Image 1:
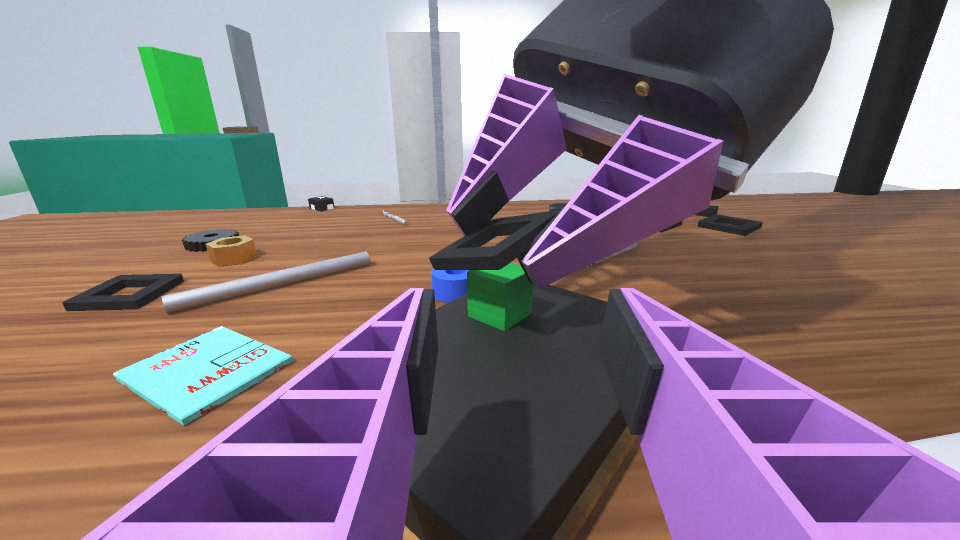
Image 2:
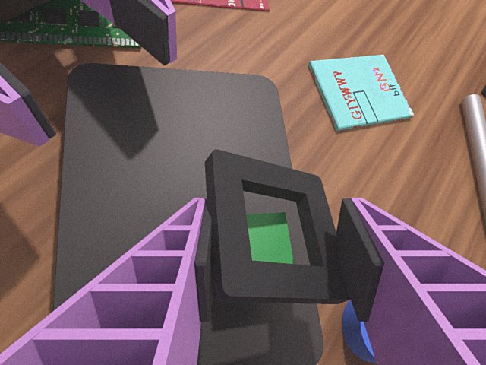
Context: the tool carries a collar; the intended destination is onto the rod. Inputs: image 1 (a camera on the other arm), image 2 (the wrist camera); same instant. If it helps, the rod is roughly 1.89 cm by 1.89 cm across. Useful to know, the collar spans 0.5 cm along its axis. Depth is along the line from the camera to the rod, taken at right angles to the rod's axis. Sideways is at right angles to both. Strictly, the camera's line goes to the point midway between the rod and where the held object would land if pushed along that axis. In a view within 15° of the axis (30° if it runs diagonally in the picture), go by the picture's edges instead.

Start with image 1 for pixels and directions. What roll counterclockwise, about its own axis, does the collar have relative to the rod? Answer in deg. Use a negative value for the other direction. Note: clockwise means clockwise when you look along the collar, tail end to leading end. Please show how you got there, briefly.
Across its leading end, its midline runs from (462, 270) to (528, 226)
Matched to the rod, that would run from (465, 270) to (524, 226)
So it's rolled about 6° clockwise
Answer: -6
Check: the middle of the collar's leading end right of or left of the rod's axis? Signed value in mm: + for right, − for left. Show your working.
Leading end at (497, 246), rod at (500, 270)
Gap along the axis ≈ 10.3 mm
Pushed straight on, it lands at (497, 271)
Its miss has a component of 2.9 px left
Scale that way ≈ 2.54 px/mm
Offset = 2.9 / 2.54 = 1.1 mm
Answer: -1.1
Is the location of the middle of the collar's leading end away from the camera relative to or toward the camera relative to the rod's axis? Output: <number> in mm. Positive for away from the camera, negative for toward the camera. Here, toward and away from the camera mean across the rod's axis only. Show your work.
Image 1: leading end at (497, 246), rod at (500, 270)
Image 2: leading end at (271, 230), rod at (261, 244)
Let g be the gap along the axis, d the offset away from image 1's camera, and s the offset to the right in image 1
s ≈ -1.1 mm
In image 1 it looks 9.0 mm out along the axis: 0.93 g + 0.37 d = 9.0
In image 2 it looks -1.7 mm across the axis (down is positive): 0.97 d + 0.23 s = -1.7
Solving: g = 10.3 mm, d = -1.5 mm
Answer: -1.5
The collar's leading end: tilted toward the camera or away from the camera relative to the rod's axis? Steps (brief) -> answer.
Leading end at (497, 246)
10 mm back along its center line: (488, 222)
If it were straight, that would be at (497, 221)
The difference has a component of 0.2 px away from the camera
At about 0.69 px/mm, that's 0.2 / 0.69 = 0.3 mm
Its tail end leans asin(0.3 / 10) = 2° that way, so its leading end points toward the camera
Answer: Toward
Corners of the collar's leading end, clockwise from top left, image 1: (432, 270), (496, 229), (566, 221), (499, 270)
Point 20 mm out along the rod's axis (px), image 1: (500, 220)
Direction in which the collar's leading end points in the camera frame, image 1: [0.35, 0.88, 0.31]
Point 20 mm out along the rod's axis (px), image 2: (286, 229)
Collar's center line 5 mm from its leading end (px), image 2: (282, 222)
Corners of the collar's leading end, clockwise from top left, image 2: (203, 158), (310, 184), (341, 304), (212, 302)
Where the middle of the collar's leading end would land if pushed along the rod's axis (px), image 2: (260, 238)
